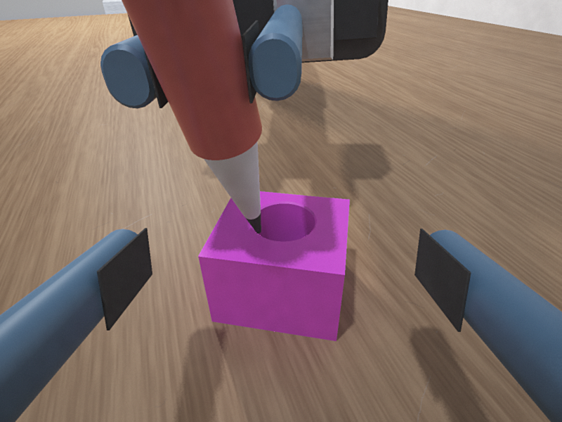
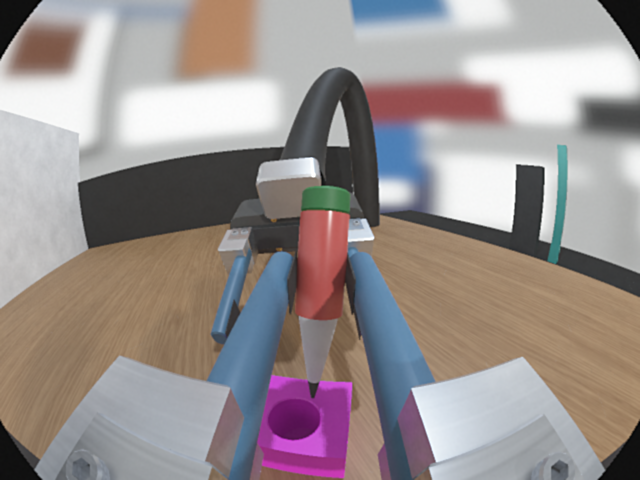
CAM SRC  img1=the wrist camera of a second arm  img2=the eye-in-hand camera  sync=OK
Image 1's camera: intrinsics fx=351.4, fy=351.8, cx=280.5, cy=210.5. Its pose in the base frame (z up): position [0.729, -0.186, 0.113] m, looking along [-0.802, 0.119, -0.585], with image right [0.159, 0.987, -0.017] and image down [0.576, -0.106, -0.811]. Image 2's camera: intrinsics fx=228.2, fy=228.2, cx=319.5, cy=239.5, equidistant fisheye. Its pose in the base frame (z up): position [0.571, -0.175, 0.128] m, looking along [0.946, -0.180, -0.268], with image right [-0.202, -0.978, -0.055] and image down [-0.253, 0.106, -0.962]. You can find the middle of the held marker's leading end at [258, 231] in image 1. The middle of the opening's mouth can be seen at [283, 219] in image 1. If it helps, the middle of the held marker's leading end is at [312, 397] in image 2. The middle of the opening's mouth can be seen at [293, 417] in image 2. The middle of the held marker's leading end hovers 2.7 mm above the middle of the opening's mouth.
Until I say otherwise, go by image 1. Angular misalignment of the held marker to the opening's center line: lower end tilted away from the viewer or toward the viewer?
Away
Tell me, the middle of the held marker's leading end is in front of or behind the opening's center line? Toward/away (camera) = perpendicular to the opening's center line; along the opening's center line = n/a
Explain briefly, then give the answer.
Image 1: lower end at [258, 231], opening at [283, 219]
Image 2: lower end at [312, 397], opening at [293, 417]
Let g be the gap along the axis, d the offset away from image 1's camera, and s the offset to the right in image 1
s ≈ -9.1 mm
In image 1 it looks -3.7 mm out along the axis: 0.8 g + 0.61 d + 0.03 s = -3.7
In image 2 it looks 7.6 mm out along the axis: 0.51 g - 0.84 d + 0.18 s = 7.6
Solving: g = 2.8 mm, d = -9.3 mm
Answer: In front
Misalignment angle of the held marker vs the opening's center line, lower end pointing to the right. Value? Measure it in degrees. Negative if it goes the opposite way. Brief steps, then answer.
Lower end at [258, 231]
50 mm back along its center line: [216, 109]
If it were straight, that would be at [248, 81]
The difference has a component of 29.0 px to the left
At about 4.08 px/mm, that's 29.0 / 4.08 = 7.1 mm
Its rear end leans asin(7.1 / 50) = 8° that way, so its lower end points to the right
Answer: +8
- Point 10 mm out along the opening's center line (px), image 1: [283, 197]
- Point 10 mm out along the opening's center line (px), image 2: [290, 406]
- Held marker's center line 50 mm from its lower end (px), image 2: [319, 294]
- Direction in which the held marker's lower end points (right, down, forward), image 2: [-0.06, 1.00, -0.01]
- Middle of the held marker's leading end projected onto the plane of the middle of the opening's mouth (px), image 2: [313, 400]
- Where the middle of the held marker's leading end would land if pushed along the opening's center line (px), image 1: [259, 237]
